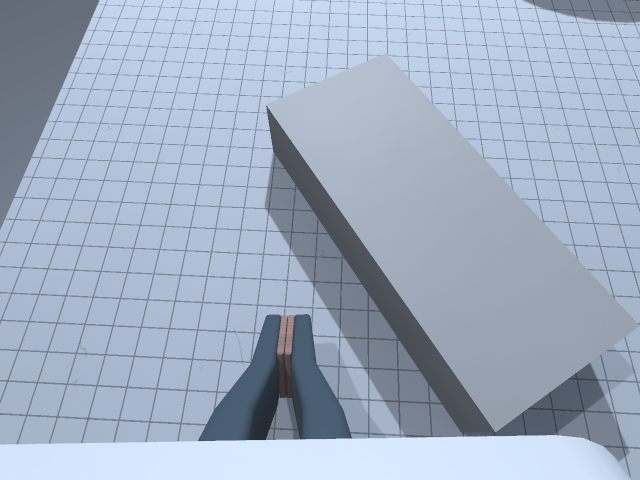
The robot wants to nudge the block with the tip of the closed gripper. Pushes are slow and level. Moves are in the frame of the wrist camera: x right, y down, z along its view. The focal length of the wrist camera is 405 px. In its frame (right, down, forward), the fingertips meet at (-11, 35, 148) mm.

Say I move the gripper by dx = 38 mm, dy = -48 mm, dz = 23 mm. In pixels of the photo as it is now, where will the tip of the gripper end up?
(382, 208)

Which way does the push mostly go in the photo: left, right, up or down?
up

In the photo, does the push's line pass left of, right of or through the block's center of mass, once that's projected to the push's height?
Left of it

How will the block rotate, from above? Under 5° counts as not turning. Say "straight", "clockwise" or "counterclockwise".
clockwise

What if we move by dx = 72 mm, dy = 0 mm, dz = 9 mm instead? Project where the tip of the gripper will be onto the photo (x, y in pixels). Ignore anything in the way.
(476, 330)
